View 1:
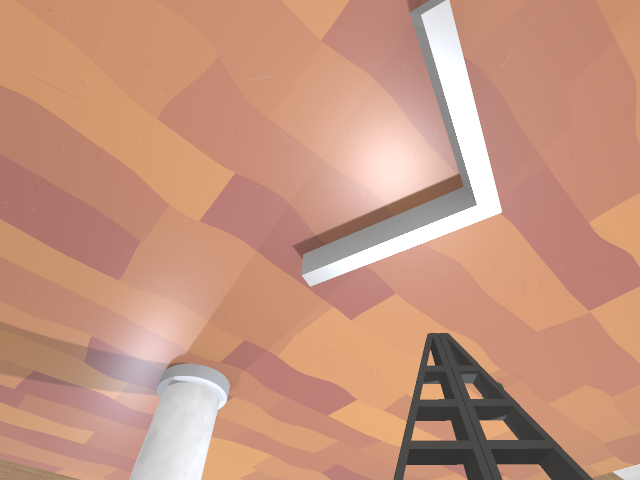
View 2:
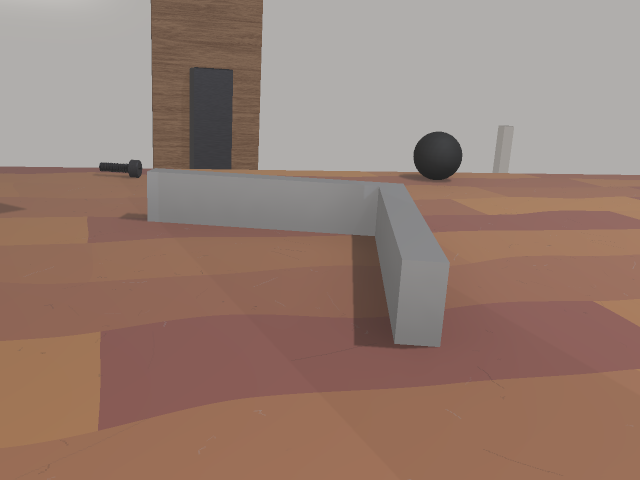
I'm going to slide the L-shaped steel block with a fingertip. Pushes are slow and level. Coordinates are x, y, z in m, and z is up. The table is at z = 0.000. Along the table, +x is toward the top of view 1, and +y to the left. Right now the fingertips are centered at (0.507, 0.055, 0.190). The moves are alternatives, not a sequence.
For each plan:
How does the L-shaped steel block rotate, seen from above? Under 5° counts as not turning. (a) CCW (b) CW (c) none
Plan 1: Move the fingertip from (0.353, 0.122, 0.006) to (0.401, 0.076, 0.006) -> c
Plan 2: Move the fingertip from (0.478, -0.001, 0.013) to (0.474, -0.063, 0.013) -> b
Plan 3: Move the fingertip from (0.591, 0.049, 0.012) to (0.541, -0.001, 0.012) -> b
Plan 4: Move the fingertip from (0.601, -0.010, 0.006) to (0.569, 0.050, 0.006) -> a
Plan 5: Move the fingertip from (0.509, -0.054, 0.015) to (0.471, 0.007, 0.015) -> c
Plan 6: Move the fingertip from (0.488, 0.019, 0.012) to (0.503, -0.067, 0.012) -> b
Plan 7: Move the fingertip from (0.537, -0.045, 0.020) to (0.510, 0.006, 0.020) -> a
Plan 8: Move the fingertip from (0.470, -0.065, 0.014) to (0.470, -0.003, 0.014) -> c
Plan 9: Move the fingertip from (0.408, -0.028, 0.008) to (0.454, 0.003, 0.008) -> c
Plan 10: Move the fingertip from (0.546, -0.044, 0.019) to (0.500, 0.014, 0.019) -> a
